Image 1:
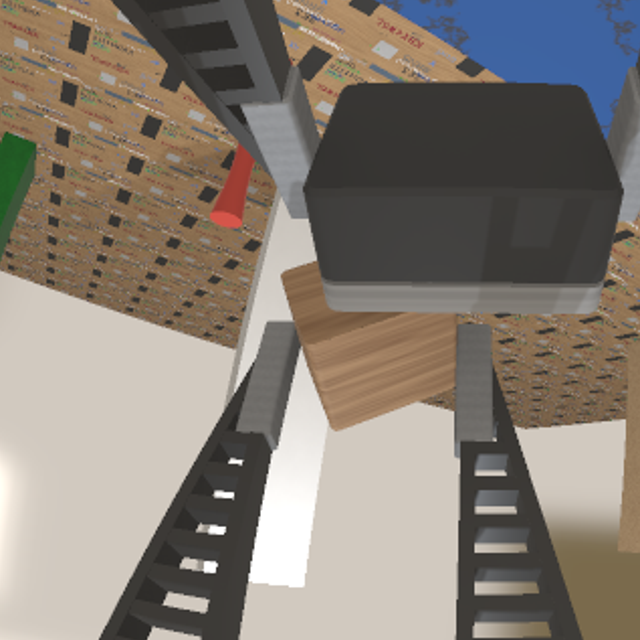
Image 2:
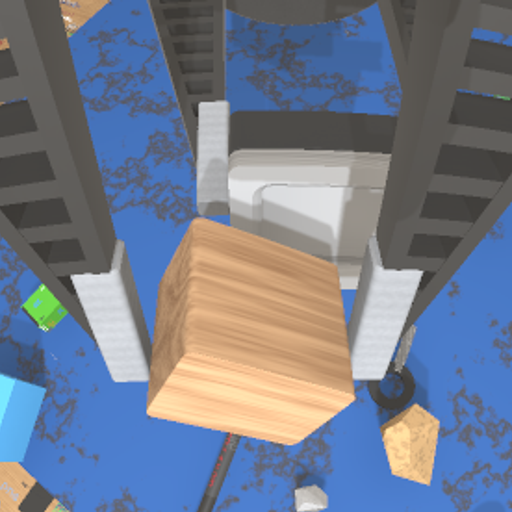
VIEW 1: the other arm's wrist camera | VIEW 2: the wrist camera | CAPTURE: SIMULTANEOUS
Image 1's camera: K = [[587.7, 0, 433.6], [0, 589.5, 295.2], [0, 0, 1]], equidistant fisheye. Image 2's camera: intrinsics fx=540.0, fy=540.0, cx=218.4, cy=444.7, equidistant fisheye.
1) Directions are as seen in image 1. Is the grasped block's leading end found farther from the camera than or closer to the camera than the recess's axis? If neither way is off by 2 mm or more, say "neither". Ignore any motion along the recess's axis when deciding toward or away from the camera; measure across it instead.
Farther
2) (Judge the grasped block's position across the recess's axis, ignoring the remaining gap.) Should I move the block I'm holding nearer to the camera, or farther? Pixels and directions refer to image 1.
I should move it nearer.
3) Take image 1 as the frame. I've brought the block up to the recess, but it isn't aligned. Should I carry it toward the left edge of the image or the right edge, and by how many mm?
The right edge, 20 mm
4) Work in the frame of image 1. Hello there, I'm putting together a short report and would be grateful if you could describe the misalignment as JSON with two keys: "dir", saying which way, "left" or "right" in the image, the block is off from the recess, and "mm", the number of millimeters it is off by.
{"dir": "left", "mm": 20}
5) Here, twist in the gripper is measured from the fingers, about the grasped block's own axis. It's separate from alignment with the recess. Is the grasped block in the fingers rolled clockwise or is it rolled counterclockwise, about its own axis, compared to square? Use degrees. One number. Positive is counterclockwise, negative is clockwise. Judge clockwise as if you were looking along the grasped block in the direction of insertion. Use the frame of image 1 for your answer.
-26
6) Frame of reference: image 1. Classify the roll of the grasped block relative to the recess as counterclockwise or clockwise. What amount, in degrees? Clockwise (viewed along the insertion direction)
Clockwise, 26°
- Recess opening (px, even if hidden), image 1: (463, 240)
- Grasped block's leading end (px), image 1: (365, 282)
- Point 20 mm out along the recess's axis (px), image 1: (462, 314)
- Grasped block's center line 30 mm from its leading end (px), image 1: (379, 372)
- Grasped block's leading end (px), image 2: (246, 275)
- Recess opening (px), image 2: (335, 234)
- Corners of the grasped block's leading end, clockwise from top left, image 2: (195, 215), (340, 266), (287, 325), (156, 287)
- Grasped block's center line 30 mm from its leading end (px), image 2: (248, 401)
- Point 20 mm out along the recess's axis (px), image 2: (346, 301)
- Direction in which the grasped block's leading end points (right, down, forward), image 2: [0.02, -0.91, 0.42]
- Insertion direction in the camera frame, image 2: [0.02, -0.90, 0.43]
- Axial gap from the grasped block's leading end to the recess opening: 12 mm
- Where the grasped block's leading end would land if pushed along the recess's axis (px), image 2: (246, 236)
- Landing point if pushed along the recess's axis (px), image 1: (358, 236)
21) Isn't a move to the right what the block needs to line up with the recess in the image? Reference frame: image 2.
Yes
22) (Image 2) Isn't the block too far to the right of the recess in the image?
No
